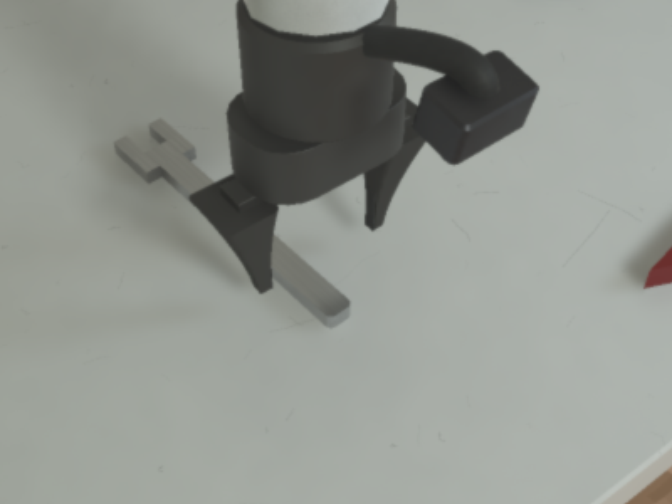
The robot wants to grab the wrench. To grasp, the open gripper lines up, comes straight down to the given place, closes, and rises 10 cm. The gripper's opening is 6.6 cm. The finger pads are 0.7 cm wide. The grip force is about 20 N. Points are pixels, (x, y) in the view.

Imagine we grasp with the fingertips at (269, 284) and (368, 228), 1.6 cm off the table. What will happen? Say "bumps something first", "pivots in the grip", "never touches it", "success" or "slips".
never touches it
